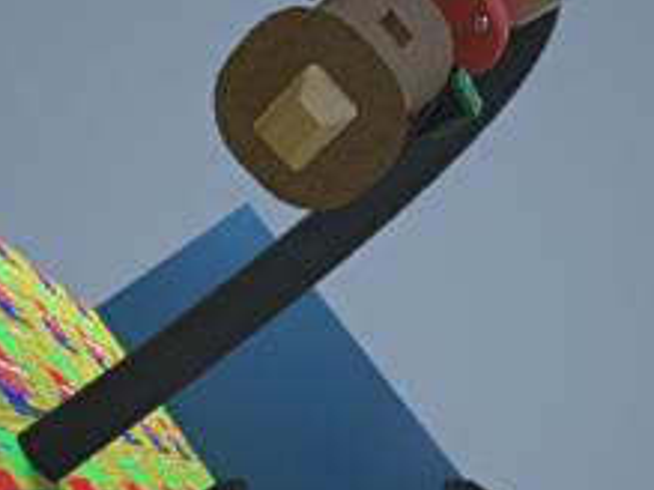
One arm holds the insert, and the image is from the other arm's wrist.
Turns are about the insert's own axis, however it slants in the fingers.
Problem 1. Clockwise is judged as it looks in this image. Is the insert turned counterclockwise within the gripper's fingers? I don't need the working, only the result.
Yes
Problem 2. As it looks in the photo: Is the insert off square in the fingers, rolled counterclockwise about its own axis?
Yes
